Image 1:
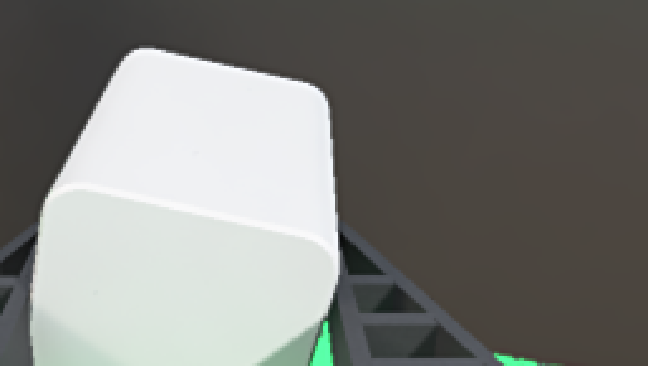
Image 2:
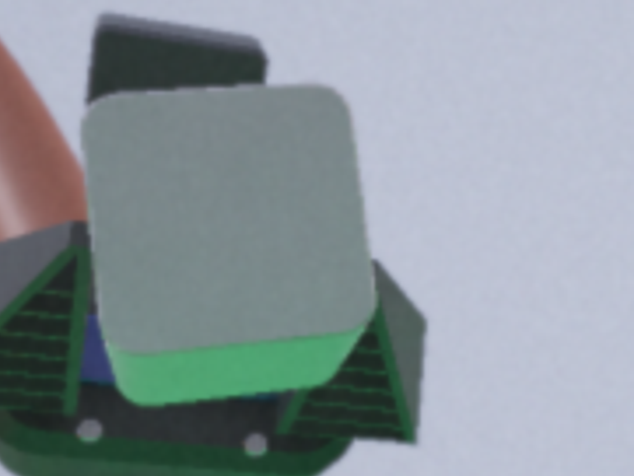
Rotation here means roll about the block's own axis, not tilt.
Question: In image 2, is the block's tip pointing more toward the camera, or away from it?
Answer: Toward
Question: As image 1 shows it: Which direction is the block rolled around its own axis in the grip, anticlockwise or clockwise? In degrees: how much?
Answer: 12 degrees clockwise
